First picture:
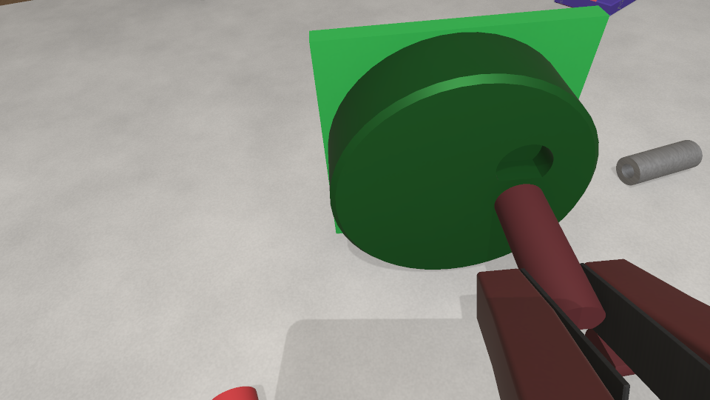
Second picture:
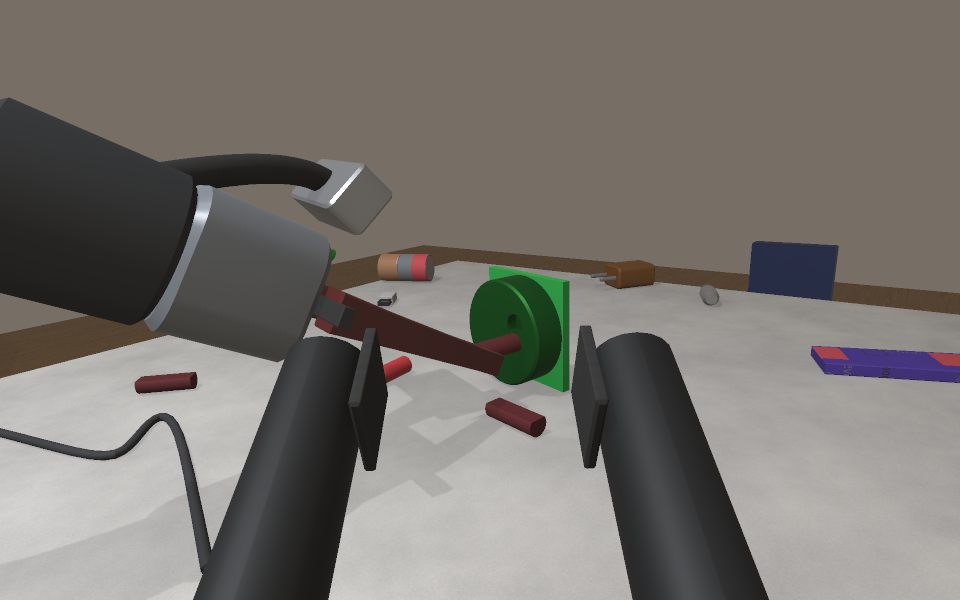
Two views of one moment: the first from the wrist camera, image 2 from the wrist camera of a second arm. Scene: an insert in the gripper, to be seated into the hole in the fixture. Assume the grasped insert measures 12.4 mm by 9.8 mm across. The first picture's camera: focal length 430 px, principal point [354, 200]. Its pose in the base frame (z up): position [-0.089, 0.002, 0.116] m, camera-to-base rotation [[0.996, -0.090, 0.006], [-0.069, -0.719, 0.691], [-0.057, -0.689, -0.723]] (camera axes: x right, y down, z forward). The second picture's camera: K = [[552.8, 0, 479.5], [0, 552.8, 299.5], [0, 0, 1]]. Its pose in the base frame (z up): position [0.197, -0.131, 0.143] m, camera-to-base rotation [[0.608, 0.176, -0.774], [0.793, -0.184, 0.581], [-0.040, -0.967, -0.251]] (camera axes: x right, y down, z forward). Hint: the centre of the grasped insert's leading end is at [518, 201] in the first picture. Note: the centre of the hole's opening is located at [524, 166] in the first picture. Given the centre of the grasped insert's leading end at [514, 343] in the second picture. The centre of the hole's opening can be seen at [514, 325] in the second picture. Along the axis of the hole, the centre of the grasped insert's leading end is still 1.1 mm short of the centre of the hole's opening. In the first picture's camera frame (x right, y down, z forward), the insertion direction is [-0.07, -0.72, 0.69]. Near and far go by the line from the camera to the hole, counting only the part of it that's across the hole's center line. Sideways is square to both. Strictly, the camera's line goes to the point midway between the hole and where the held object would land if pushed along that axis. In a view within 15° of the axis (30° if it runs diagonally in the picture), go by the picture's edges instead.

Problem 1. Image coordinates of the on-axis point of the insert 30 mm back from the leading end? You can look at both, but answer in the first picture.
[565, 303]

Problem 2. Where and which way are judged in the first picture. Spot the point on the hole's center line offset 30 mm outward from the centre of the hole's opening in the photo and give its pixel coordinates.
[576, 269]

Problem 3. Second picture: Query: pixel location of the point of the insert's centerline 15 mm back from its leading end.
[495, 348]

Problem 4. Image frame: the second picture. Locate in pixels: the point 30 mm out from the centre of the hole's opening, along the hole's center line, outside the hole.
[475, 336]

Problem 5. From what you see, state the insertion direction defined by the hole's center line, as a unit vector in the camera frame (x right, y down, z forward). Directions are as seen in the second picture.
[0.79, -0.18, 0.58]

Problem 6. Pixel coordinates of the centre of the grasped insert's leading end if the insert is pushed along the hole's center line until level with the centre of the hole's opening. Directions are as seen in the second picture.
[515, 342]

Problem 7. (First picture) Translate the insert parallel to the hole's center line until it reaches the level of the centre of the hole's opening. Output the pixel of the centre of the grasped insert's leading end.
[517, 198]

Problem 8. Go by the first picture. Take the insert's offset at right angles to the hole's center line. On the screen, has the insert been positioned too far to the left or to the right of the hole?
It has been positioned too far to the left.

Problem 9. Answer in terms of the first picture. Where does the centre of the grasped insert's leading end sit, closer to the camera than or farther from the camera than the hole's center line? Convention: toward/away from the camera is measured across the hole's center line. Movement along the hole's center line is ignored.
farther

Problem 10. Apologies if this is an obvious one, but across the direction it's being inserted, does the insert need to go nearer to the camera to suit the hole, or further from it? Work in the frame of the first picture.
nearer
